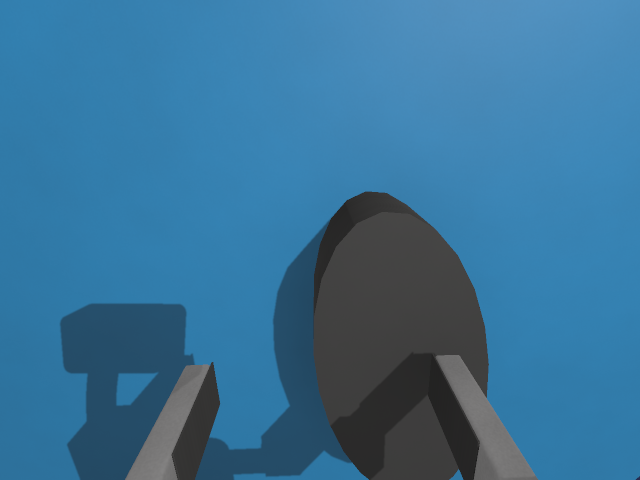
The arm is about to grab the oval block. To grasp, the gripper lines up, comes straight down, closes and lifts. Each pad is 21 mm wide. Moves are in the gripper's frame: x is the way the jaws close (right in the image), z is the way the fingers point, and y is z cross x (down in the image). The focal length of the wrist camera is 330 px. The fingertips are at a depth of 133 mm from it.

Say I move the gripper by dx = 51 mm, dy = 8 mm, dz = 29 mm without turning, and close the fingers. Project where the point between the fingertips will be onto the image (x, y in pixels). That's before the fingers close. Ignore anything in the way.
[424, 345]

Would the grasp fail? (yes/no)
yes

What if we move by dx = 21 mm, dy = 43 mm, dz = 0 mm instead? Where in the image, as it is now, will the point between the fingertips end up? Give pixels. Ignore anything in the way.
[373, 454]

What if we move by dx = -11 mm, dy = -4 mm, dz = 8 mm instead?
[295, 359]

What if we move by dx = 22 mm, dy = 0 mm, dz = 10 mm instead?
[374, 361]
